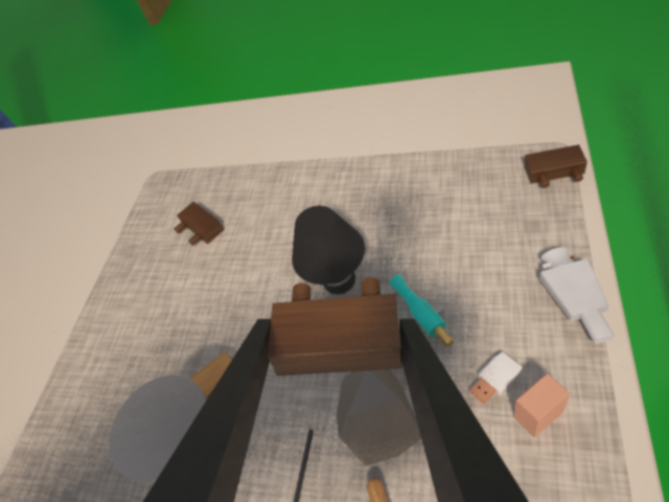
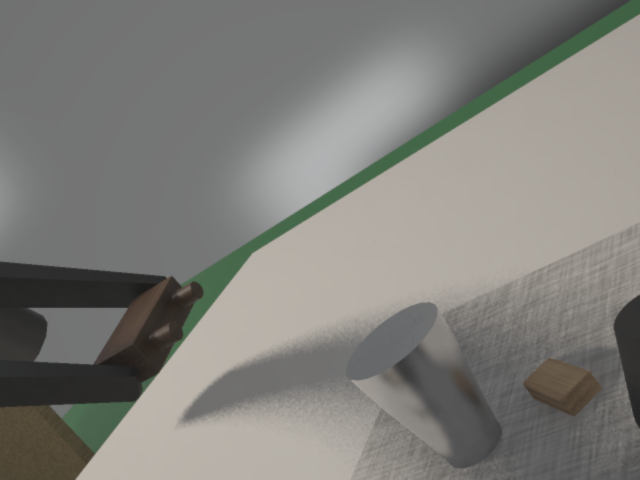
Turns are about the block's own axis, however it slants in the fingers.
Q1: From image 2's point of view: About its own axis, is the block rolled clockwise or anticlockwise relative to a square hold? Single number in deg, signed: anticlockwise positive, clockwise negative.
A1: -8

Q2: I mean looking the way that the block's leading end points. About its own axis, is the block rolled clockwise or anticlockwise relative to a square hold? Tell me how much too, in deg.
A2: anticlockwise, 8°
